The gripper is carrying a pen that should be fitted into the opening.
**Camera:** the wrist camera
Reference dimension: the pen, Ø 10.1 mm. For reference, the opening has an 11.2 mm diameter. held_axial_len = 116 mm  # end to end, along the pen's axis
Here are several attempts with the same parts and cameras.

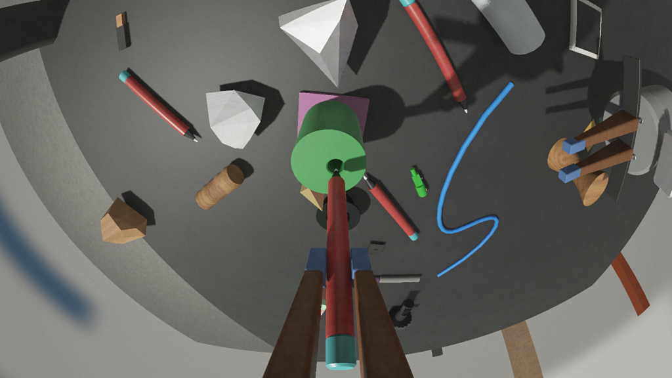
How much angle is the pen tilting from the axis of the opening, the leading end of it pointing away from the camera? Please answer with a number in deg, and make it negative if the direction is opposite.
0

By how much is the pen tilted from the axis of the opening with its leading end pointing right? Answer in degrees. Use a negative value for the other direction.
-1

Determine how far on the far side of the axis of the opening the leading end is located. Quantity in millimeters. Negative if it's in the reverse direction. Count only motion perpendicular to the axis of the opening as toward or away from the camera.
+1.7

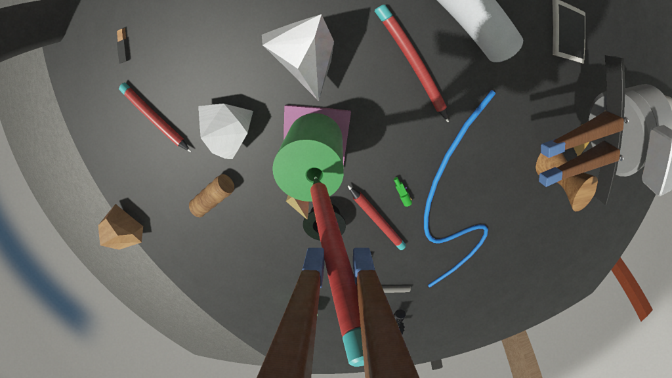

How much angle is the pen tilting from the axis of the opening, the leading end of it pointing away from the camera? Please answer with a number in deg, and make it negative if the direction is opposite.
+3

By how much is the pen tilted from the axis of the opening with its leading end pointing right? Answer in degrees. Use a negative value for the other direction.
-11

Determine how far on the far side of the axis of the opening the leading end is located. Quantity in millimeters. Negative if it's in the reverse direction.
-2.0
